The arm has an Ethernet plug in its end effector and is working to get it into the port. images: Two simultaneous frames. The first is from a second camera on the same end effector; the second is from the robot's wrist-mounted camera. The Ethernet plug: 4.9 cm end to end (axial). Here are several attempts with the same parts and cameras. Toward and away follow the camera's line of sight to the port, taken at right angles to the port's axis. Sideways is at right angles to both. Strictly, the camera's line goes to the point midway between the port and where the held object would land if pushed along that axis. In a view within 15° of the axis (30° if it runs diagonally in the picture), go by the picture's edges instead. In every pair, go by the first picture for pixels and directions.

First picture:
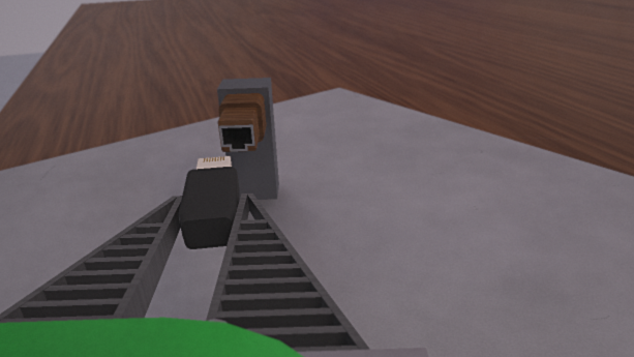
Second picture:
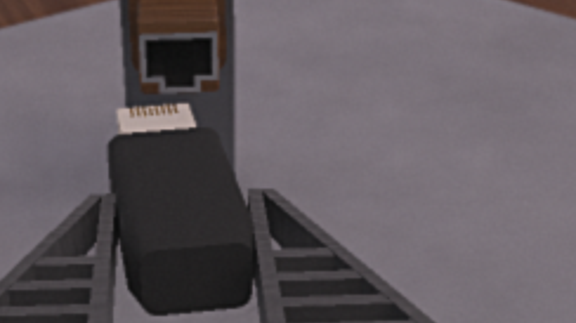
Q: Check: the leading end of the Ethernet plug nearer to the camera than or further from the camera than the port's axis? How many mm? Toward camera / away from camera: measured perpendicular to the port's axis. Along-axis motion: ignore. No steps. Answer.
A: Further, 2.8 mm
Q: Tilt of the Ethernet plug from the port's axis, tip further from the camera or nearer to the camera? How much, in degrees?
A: Further, 3°
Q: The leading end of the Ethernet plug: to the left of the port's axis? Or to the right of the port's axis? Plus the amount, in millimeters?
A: Left, 3.8 mm
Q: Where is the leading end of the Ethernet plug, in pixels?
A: [215, 165]
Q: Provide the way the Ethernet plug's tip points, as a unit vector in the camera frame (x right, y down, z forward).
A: [-0.13, -0.50, 0.85]

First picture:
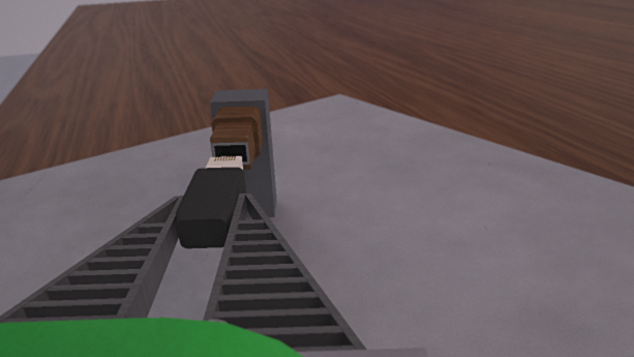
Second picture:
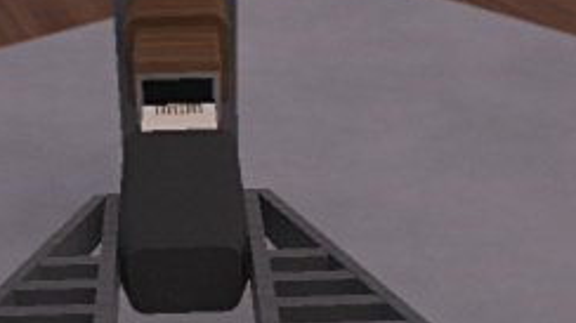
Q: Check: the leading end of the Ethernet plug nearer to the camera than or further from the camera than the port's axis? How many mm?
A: 0.0 mm
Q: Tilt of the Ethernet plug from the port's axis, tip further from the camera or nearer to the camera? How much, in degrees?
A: 0°
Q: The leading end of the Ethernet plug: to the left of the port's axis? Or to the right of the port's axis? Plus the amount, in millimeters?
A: 0.0 mm
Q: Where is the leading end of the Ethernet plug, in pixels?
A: [227, 164]
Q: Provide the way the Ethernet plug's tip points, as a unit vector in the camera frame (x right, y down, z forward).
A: [-0.01, -0.51, 0.86]
